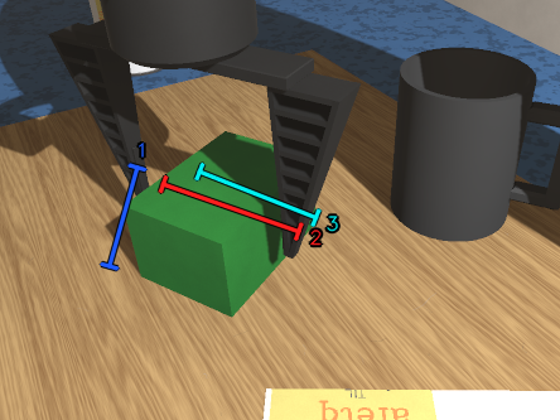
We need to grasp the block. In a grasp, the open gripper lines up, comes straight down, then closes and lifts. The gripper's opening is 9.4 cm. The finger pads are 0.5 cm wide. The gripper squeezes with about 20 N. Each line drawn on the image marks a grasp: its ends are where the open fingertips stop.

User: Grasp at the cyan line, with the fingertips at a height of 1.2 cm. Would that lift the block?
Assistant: Yes
